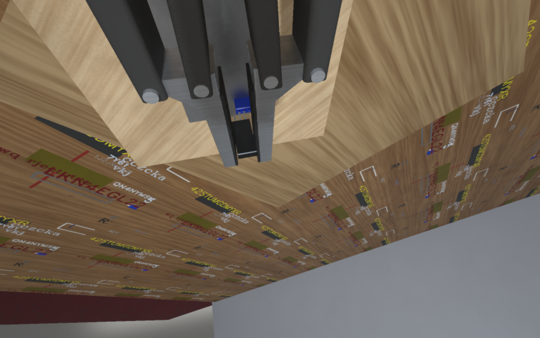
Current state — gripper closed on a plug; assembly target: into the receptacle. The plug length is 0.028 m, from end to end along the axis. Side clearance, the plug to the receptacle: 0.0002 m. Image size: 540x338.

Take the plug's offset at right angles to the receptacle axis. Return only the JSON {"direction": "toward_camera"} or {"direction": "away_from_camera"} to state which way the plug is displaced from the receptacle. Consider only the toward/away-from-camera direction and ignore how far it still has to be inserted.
{"direction": "toward_camera"}

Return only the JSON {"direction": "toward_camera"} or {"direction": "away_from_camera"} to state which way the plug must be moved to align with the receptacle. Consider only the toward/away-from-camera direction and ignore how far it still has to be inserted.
{"direction": "away_from_camera"}

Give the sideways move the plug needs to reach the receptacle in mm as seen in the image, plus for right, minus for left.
+3.0 mm
